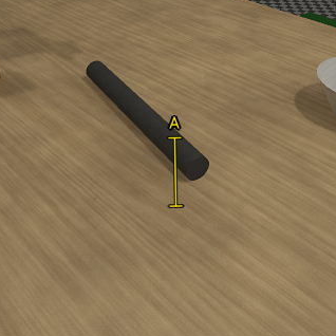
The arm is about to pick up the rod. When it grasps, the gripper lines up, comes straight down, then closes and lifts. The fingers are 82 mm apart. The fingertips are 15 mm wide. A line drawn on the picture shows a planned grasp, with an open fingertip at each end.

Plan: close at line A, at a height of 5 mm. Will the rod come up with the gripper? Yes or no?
No
